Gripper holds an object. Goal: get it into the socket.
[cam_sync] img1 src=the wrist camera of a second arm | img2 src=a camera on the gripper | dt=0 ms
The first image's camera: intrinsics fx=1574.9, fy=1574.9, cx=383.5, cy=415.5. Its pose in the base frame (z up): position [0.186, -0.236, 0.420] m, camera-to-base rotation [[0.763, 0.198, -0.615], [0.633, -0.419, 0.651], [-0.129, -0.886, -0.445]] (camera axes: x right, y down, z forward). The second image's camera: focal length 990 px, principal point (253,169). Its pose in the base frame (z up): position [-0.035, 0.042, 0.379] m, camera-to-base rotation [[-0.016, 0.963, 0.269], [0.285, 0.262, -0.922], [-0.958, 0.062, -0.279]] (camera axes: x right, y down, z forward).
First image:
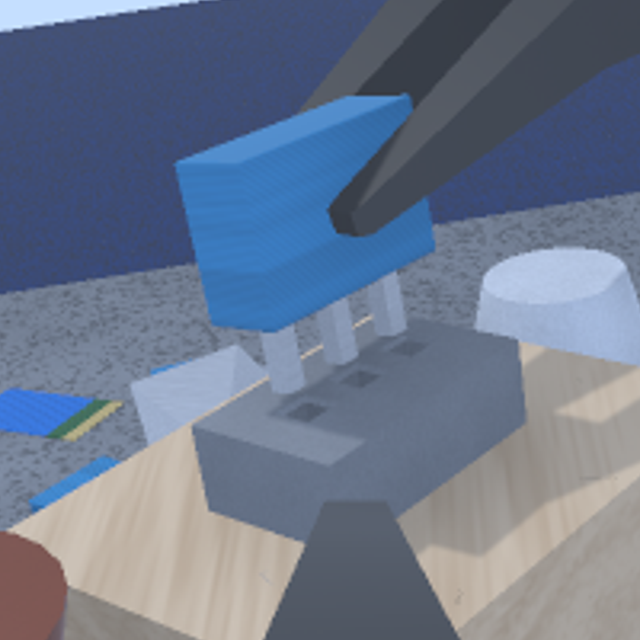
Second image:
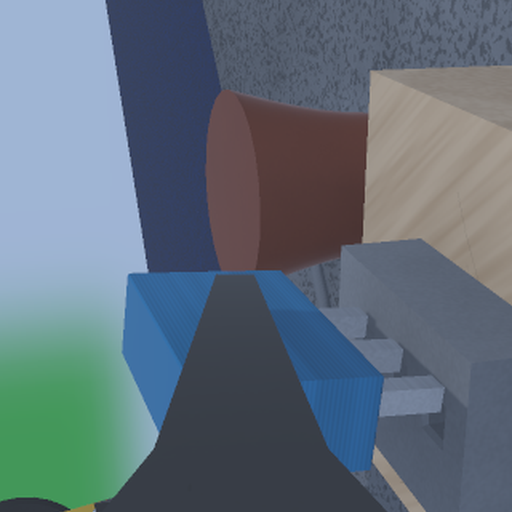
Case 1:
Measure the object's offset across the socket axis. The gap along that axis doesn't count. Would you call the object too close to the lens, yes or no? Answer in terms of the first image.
No

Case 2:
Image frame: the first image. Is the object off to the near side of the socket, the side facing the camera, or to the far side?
far

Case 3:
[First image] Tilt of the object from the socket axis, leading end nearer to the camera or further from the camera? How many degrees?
5° nearer

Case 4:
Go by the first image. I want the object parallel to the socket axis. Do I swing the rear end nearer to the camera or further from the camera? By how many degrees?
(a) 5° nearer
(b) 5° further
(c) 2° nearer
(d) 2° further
a

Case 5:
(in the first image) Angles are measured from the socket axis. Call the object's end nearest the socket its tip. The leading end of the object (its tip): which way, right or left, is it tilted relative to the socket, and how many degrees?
Right, 2°
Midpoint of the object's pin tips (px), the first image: (342,359)
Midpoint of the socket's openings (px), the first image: (358,375)
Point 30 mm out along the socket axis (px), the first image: (330,187)
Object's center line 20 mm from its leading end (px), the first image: (317,235)
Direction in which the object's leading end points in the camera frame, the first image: [0.17, 0.91, 0.37]
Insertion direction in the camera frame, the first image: [0.13, 0.89, 0.45]
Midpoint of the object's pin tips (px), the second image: (395,355)
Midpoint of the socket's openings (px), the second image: (396,377)
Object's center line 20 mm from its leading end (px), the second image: (267,362)
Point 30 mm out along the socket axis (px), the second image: (200,403)
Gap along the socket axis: 1.1 mm
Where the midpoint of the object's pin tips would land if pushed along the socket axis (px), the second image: (403,354)
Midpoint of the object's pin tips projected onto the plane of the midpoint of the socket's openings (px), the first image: (343,365)
